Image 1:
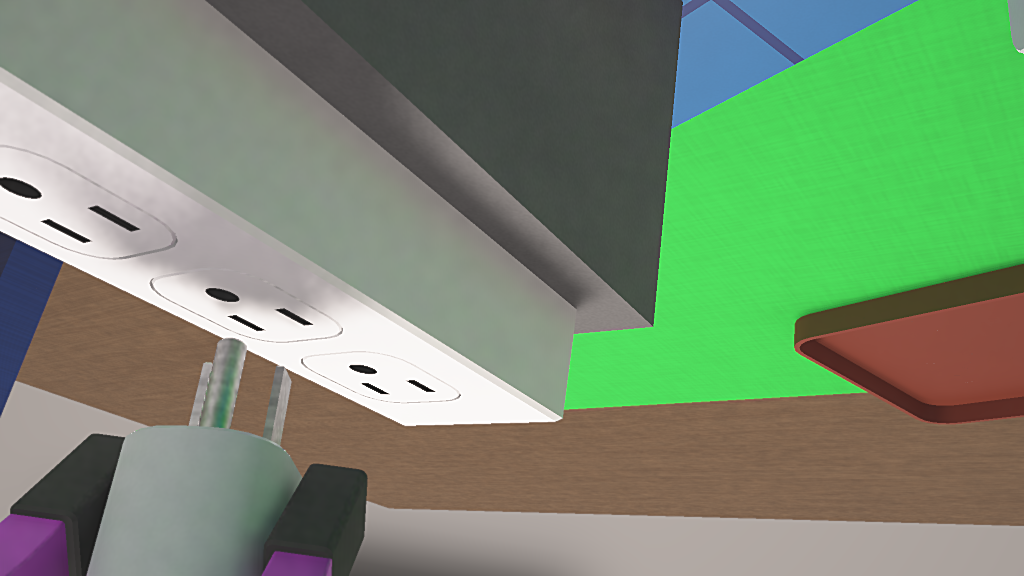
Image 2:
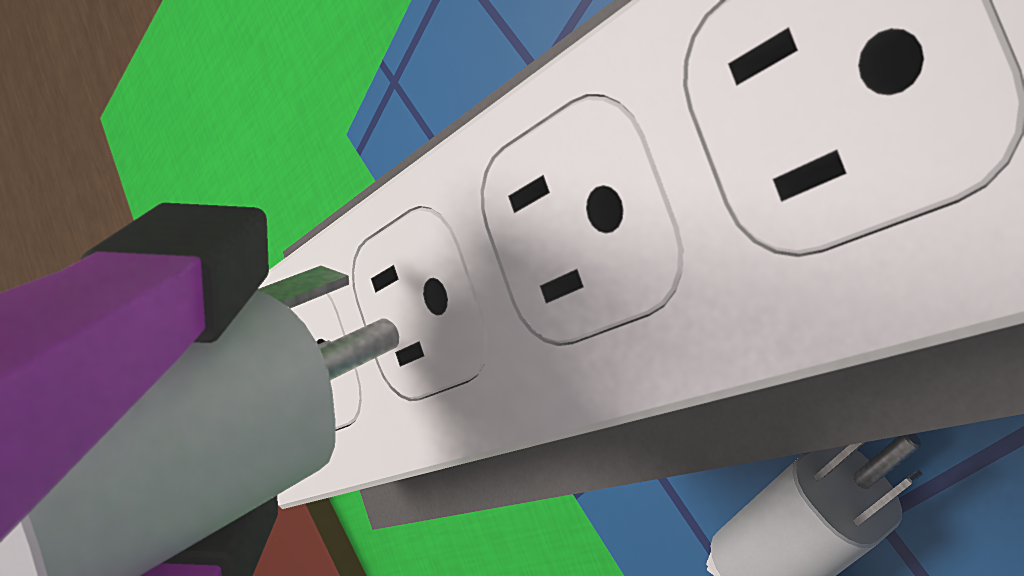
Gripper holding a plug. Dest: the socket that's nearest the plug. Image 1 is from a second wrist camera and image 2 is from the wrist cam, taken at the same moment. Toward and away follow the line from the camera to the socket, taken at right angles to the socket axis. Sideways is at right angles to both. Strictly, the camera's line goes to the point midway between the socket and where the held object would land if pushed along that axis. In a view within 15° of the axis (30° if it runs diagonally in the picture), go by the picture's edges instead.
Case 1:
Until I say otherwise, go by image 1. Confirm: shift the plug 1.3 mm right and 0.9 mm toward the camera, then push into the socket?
No. That move goes the wrong way. Tilt the plug's tail end 4° left and 8° away from the camera, pivoting on its tip. Turn it 34° counterclockwise, as seen from its tail end. Shift the plug 1.3 mm left and 0.9 mm toward the camera. Then slide it straight in.
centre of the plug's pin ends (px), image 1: (241, 357)
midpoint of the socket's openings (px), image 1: (248, 308)
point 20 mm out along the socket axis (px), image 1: (215, 418)
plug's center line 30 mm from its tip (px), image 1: (204, 531)
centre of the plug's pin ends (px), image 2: (362, 321)
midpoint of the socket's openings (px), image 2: (414, 307)
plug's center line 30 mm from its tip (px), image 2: (181, 403)
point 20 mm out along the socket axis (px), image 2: (300, 335)
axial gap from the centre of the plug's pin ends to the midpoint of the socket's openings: 8.6 mm
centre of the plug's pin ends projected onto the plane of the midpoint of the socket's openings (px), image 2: (408, 310)
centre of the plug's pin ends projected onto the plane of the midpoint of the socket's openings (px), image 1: (255, 312)
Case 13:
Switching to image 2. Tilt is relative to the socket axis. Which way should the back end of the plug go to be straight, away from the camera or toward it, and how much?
Away from the camera, 3 degrees.
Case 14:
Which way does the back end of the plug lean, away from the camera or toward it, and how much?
Toward the camera, 3 degrees.
